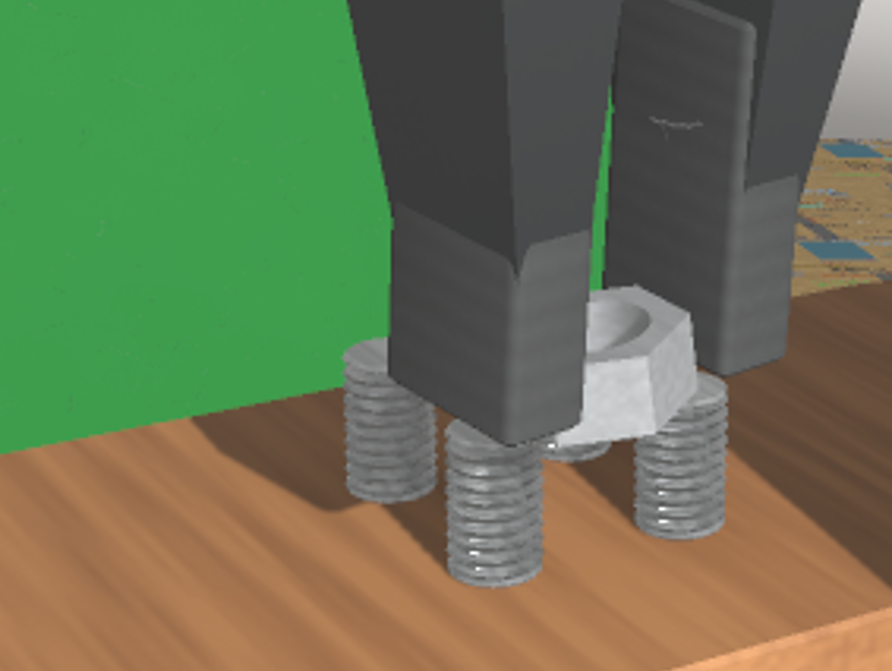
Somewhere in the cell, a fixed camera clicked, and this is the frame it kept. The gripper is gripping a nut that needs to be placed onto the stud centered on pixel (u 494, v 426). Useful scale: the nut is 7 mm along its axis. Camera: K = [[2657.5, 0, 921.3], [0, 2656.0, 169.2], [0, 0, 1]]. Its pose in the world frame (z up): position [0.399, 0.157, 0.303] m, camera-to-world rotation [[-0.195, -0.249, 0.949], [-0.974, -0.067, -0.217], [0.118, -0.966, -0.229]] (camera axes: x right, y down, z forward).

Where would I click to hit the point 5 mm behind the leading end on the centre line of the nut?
[596, 347]
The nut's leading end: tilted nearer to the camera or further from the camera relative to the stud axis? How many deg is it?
further, 5 degrees
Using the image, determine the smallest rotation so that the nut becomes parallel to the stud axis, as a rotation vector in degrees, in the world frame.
[7, 5, 0]
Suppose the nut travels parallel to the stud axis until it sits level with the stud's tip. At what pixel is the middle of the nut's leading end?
[603, 471]
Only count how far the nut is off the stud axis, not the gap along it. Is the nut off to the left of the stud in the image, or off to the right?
It's off to the right.
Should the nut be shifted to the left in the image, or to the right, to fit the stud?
It should be shifted to the left.
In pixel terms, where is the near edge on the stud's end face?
[493, 444]
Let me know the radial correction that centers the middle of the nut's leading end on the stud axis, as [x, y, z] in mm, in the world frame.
[10.0, 7.9, -0.3]
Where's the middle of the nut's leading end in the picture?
[603, 405]
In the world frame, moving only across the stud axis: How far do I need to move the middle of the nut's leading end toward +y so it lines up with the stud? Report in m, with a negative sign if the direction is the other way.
0.0079
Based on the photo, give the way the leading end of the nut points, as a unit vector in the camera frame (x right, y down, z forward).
[0.07, 0.92, 0.39]
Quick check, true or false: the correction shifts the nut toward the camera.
False
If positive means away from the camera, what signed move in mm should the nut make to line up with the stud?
+9.5 mm
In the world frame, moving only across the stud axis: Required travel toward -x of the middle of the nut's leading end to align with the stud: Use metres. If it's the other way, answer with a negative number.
-0.0100
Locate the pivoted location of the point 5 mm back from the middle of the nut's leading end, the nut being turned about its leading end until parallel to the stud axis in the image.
[603, 344]
